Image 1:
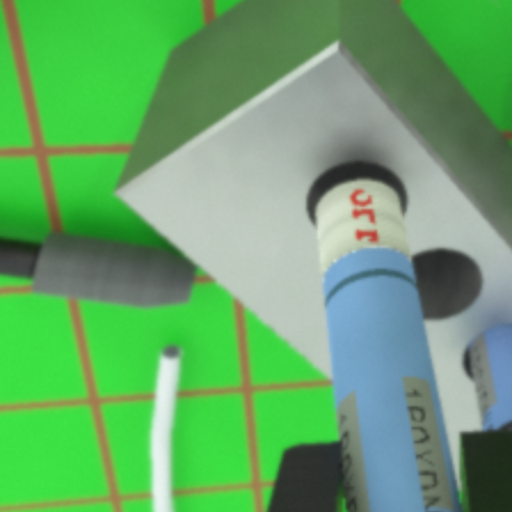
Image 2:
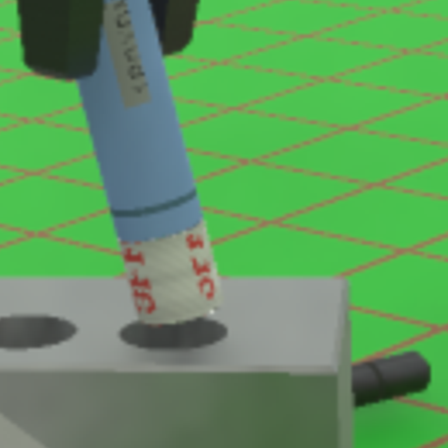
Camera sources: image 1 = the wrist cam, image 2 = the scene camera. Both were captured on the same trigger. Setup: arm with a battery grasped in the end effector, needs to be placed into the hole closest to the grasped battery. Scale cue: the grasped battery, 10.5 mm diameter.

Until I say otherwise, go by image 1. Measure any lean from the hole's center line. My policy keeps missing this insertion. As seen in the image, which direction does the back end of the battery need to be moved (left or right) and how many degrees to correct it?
Left, 5.6 degrees

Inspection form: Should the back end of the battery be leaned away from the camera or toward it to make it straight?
The back end should be leaned 10.2° toward the camera.

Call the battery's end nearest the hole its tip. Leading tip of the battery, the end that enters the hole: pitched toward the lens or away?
Toward the lens

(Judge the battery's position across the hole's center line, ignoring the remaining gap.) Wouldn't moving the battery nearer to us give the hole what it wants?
No

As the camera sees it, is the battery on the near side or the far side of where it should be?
the near side

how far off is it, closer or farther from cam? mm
closer, 1.5 mm
